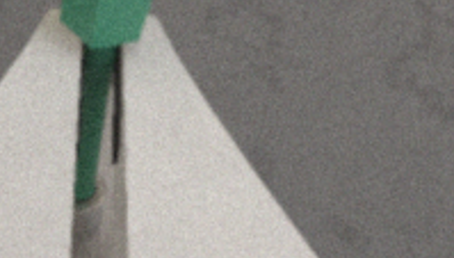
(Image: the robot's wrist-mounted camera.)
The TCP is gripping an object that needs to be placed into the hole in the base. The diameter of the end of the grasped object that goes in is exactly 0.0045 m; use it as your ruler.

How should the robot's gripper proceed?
It's lined up and straight, so push it straight in.
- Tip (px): (81,187)
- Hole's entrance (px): (80,187)
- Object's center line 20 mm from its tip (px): (92,105)
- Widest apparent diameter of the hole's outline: 31 px
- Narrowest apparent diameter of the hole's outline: 28 px
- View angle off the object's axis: 34.9°
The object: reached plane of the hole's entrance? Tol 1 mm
Yes
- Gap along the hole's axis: 0.0002 m
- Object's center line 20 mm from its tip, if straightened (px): (93,106)
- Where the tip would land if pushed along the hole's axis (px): (81,187)
